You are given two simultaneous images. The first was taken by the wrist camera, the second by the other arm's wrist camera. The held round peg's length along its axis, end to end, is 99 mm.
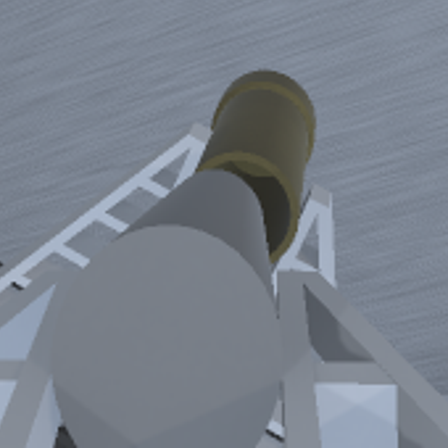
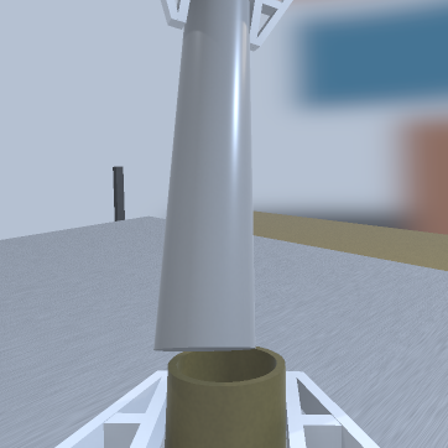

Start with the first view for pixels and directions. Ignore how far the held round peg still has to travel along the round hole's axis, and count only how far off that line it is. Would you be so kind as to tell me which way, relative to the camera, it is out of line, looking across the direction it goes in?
Away from the camera

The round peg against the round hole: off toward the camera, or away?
away

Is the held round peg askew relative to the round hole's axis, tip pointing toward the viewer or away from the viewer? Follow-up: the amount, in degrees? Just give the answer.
19° away

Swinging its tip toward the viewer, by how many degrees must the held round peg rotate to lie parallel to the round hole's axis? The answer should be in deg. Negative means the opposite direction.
19

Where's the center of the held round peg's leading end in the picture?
[213, 223]

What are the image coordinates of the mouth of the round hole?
[240, 211]

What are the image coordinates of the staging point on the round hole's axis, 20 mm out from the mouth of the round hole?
[227, 260]

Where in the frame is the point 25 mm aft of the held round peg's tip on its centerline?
[207, 239]

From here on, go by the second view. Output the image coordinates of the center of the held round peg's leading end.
[205, 349]

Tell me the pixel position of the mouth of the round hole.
[227, 362]

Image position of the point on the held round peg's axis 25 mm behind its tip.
[209, 222]

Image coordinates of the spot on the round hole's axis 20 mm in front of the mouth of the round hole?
[228, 257]

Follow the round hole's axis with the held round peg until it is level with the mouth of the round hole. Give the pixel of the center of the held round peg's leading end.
[204, 367]

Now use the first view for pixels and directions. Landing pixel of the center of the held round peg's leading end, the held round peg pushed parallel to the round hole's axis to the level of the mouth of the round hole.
[216, 215]

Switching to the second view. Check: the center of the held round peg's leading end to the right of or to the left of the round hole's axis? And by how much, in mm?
4.3 mm left

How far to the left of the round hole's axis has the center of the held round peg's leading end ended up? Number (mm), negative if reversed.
4.3
